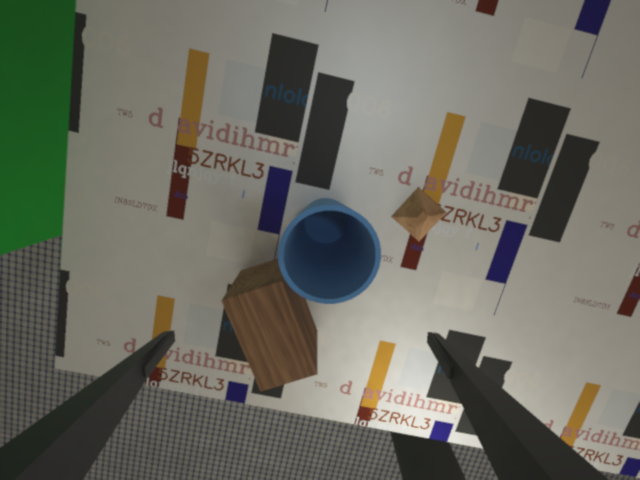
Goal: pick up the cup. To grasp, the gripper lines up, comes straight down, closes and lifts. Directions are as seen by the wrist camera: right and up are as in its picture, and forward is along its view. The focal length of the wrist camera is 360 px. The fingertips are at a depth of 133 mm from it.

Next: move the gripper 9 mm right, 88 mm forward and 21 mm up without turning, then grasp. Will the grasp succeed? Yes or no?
No

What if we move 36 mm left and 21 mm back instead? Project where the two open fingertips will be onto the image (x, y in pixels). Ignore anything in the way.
(33, 352) and (331, 354)

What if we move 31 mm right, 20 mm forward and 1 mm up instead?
(266, 319) and (485, 321)
